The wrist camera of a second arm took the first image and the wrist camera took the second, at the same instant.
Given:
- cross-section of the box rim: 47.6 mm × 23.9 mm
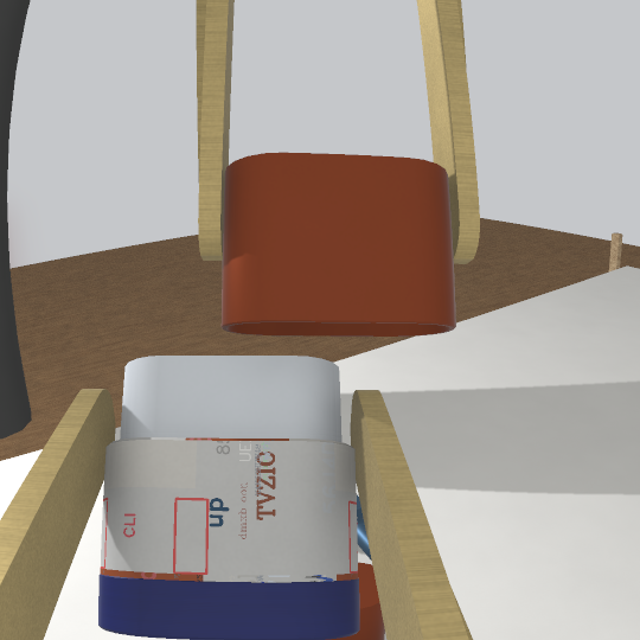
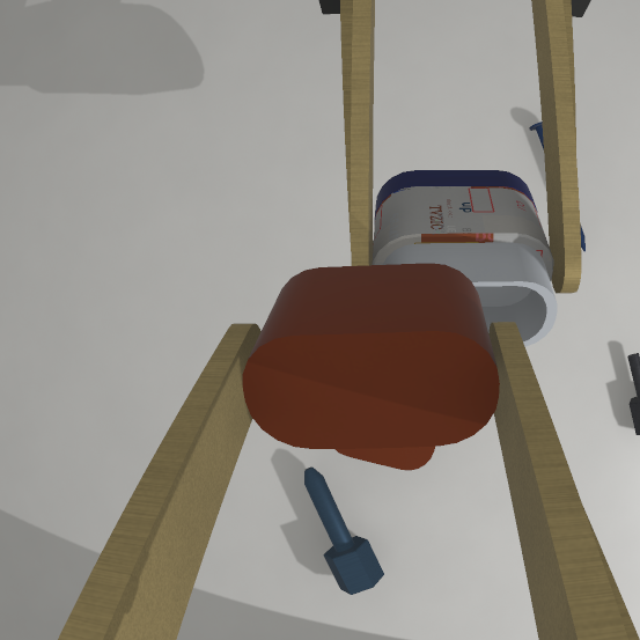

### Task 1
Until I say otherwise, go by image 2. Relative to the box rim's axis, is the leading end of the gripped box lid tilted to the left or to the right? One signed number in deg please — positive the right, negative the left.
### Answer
0
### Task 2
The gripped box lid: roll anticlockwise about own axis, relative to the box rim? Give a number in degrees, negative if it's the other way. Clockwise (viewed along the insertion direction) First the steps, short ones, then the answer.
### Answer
Across its leading end, its midline runs from [277, 318] to [480, 311]
Matched to the box rim, that would run from [277, 315] to [480, 314]
So it's rolled about 2° anticlockwise
Answer: 2
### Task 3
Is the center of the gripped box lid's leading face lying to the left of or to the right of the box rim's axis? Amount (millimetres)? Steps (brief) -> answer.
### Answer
Leading end at [377, 315], box rim at [468, 317]
Gap along the axis ≈ 7.3 mm
Pushed straight on, it lands at [378, 296]
Its miss has a component of 89.2 px to the left
Scale that way ≈ 3.85 px/mm
Offset = 89.2 / 3.85 = 23.2 mm
Answer: 23.2 mm left
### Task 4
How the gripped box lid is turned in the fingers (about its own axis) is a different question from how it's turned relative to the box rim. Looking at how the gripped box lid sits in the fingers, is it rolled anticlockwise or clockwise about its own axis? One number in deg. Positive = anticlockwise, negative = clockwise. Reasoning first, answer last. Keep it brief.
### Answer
Across its leading end, its midline runs from [277, 318] to [480, 311]
Square in the fingers, that would run from [277, 315] to [480, 314]
So it's rolled about 2° anticlockwise
Answer: 2
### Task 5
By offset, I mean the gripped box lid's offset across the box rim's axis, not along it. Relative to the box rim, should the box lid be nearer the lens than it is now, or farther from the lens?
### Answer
Farther
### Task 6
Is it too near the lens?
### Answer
Yes
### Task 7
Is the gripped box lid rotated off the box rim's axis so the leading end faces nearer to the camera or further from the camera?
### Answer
further
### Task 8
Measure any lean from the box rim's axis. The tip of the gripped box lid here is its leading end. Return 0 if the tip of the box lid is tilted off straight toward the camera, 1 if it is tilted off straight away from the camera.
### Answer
1
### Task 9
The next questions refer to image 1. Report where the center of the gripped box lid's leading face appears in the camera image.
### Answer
[339, 330]
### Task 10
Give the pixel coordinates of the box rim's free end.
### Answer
[232, 373]
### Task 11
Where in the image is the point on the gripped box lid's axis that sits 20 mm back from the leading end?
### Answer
[338, 239]
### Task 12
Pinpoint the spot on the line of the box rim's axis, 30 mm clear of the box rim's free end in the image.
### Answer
[235, 253]
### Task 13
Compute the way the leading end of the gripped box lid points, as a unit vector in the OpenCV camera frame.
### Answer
[-0.01, 0.99, -0.11]
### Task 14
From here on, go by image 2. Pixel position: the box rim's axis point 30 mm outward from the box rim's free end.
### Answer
[479, 404]
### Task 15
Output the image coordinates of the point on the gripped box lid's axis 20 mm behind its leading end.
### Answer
[373, 356]
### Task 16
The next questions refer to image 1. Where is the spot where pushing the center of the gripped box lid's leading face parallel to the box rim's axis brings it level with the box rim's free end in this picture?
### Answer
[340, 362]
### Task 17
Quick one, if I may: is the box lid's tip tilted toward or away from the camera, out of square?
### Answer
Away
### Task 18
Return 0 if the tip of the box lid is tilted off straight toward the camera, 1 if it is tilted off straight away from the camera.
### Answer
1
